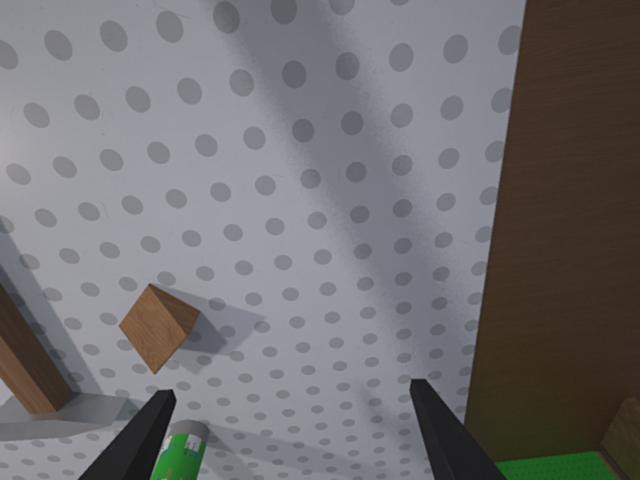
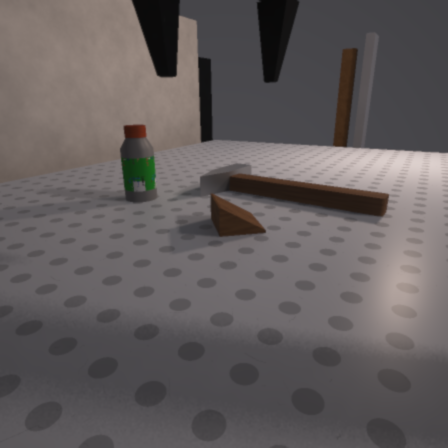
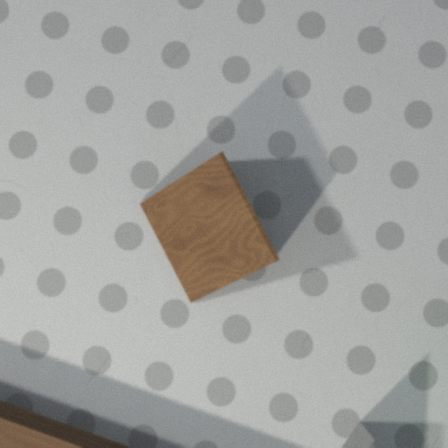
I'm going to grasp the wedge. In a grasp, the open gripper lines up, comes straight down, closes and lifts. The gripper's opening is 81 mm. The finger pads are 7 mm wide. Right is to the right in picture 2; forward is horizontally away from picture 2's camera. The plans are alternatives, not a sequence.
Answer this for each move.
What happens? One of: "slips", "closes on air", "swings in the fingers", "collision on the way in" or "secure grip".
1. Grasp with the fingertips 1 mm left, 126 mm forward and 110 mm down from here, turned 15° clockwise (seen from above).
slips
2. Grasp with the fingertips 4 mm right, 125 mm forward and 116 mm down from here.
slips
